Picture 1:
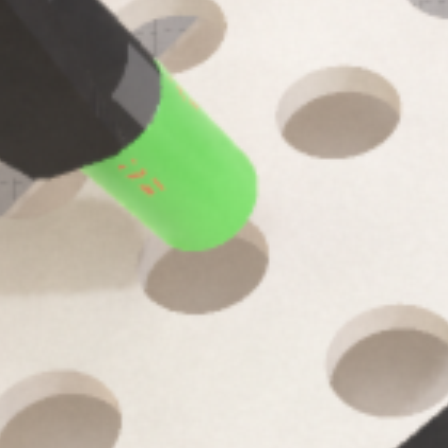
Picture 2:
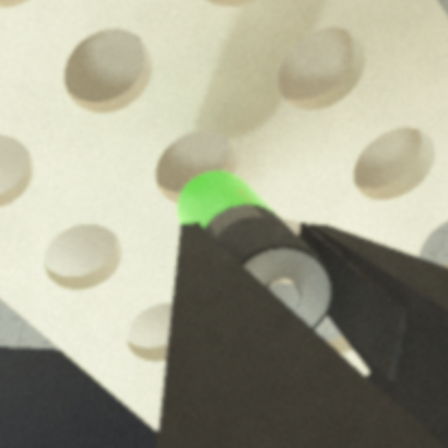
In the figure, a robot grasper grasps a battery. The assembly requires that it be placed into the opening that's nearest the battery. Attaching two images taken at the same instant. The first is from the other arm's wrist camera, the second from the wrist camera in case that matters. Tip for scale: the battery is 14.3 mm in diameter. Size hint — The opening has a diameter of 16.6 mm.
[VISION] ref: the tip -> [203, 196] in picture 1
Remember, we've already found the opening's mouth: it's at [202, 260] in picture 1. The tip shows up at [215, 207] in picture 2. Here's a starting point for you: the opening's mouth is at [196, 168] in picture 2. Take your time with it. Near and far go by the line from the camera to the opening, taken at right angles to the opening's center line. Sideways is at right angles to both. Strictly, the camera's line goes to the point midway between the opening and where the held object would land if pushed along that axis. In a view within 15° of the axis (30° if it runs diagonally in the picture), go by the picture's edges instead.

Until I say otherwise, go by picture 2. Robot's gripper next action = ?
Swing the battery's tail end 20.4° away from the viewer, pivoting on its tip. Shift the battery 1 mm to the right and 2 mm toward the viewer. Then guide it straight in.
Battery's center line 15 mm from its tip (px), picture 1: [148, 144]
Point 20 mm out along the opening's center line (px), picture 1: [172, 154]
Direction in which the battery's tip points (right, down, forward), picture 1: [0.28, 0.29, 0.91]
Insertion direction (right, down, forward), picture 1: [0.06, 0.55, 0.83]
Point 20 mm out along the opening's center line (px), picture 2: [233, 220]
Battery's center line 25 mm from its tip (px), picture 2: [242, 244]
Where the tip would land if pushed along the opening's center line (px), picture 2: [194, 177]
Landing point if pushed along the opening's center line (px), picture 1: [219, 257]

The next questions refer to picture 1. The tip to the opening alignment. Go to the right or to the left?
Left

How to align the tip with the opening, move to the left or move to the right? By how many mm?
2 mm left
